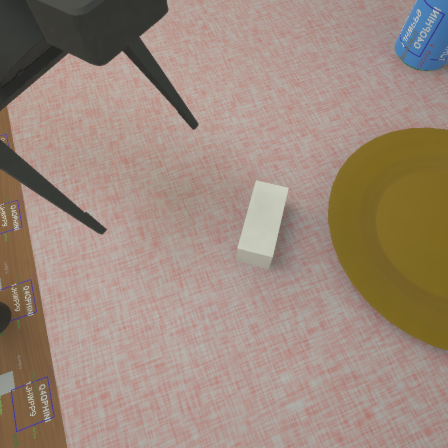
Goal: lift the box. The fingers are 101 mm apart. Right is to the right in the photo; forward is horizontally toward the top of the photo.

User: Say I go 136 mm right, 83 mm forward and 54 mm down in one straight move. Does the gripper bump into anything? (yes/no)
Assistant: no
